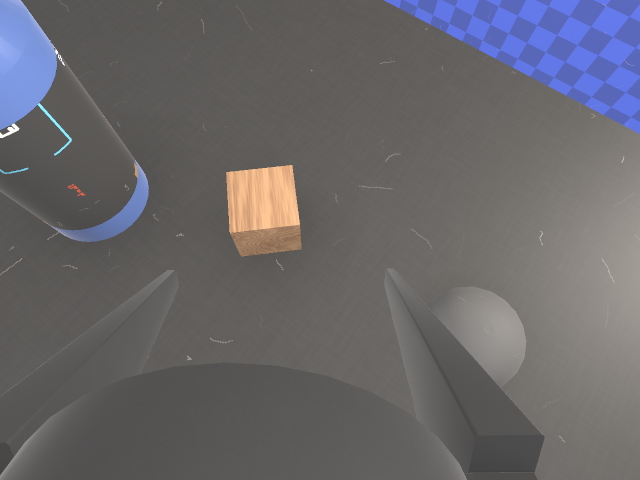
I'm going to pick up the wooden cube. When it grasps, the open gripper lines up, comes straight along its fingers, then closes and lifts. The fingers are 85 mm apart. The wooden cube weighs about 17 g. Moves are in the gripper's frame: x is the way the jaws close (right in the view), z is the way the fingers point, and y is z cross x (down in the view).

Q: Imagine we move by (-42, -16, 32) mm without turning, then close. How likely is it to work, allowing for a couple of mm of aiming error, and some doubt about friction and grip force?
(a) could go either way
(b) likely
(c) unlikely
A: c
